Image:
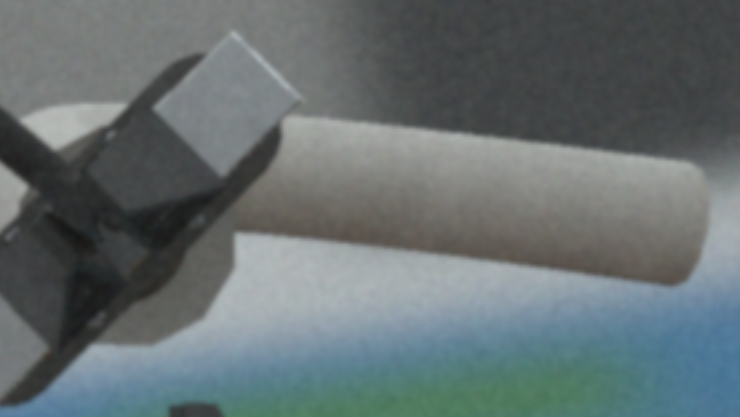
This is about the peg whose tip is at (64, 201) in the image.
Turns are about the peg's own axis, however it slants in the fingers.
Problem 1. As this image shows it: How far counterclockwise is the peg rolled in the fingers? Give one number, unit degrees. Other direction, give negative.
0
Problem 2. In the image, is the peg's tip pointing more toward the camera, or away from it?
Toward
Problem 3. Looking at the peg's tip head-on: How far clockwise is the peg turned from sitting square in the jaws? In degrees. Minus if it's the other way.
0
